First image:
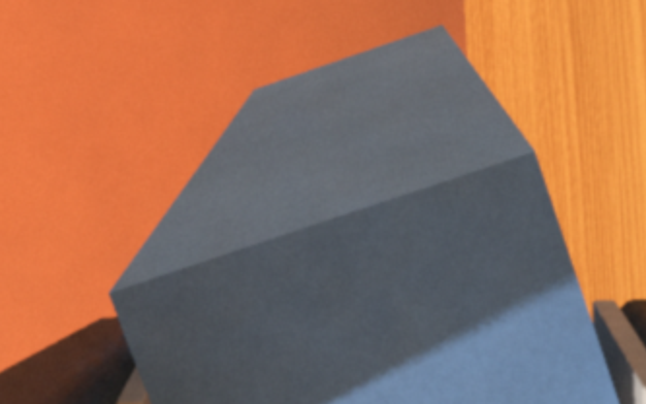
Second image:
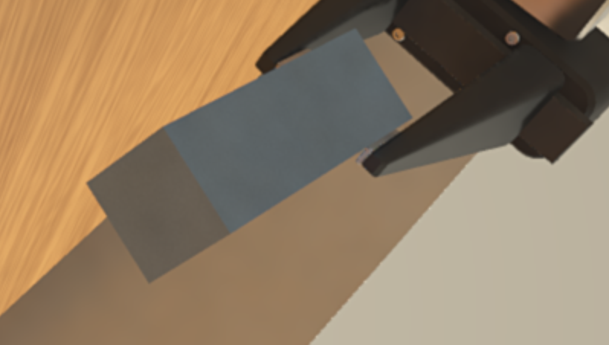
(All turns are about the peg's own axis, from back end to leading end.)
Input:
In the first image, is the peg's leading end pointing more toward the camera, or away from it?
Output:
away

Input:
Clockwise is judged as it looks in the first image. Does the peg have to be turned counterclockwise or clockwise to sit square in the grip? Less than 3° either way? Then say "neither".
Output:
clockwise

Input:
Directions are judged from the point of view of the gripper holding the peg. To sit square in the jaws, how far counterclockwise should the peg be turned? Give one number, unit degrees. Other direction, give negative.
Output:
-17

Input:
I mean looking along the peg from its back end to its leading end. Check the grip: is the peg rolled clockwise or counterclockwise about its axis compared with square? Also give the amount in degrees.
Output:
counterclockwise, 17°
